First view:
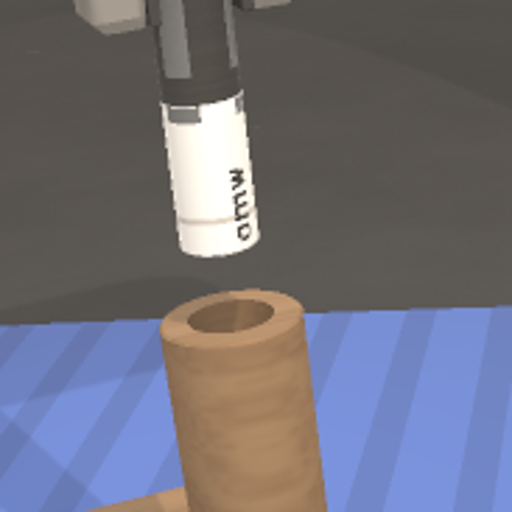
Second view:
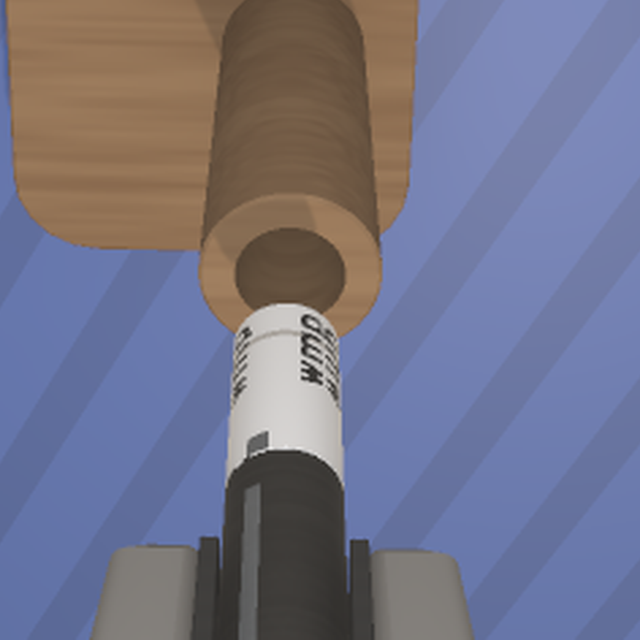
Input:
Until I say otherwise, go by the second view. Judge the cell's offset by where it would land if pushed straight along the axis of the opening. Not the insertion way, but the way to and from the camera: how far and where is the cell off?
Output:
0.6 mm too far from the camera
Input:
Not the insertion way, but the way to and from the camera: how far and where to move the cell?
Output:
0.6 mm closer to the camera
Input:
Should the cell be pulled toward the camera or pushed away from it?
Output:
pulled
